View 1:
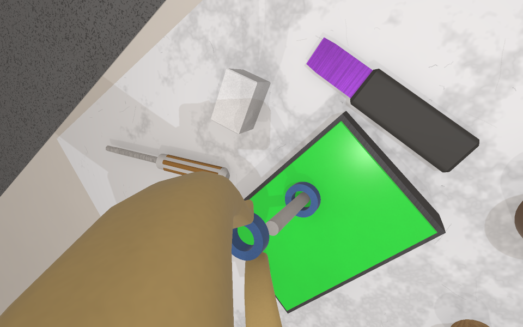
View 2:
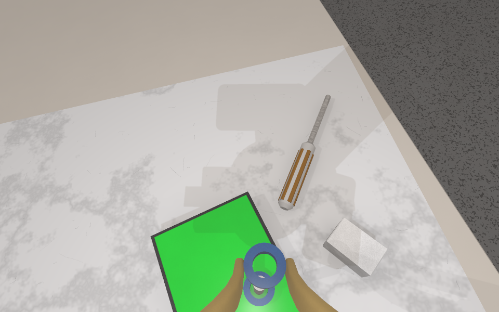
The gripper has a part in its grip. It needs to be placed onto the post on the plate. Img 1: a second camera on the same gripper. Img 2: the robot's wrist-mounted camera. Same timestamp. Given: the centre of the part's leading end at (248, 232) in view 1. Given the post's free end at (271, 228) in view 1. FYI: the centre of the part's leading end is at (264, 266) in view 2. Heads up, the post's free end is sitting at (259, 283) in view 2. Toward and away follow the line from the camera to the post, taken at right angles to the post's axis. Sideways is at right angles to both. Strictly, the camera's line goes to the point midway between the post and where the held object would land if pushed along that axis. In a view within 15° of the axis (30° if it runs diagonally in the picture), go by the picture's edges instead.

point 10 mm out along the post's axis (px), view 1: (262, 237)
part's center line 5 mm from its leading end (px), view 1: (243, 236)
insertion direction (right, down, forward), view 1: [0.45, -0.19, 0.87]
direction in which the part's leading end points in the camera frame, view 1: [0.45, -0.19, 0.87]
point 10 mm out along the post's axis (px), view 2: (260, 281)
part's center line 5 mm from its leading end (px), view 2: (264, 264)
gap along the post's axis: 8 mm
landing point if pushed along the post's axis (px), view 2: (264, 268)
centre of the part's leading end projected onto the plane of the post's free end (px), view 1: (257, 225)
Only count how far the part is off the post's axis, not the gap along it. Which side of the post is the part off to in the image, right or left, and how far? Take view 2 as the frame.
Right, 2 mm
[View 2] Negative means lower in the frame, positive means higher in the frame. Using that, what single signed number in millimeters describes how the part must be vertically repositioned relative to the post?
-7 mm
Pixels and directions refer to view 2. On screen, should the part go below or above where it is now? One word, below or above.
below
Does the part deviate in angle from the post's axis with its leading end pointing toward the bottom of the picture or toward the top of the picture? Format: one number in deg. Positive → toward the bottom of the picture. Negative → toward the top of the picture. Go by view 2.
0
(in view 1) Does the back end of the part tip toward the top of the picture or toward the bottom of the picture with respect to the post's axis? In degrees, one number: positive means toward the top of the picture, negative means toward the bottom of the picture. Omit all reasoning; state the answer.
0
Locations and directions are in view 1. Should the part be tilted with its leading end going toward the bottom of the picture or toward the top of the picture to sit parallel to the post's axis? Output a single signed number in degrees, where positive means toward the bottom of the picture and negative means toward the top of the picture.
0
